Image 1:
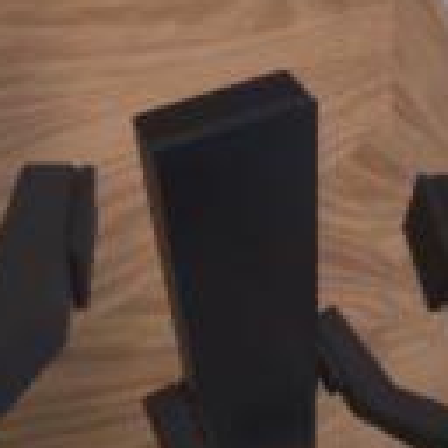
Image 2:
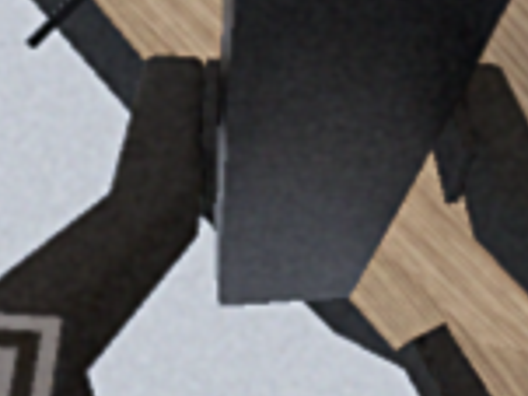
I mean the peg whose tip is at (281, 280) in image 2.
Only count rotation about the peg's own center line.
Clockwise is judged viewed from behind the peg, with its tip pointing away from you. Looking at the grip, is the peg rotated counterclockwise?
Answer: Yes
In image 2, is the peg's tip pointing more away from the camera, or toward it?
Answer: Away
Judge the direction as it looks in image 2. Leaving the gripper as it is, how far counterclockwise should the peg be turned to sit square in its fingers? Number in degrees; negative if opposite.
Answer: -5
